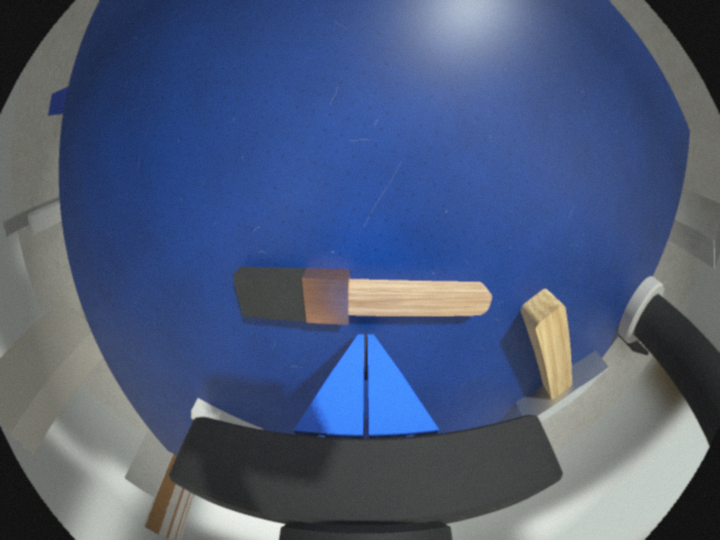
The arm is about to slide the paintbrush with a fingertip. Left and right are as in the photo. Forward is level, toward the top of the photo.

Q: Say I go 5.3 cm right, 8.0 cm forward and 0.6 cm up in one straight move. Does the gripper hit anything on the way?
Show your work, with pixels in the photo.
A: Path of the gripper's tip: (365, 338) to (469, 224)
Height above the table: 0.7 cm to 1.3 cm
After 2.2 cm, a finger hits the paintbrush at (396, 315).
Answer: Yes
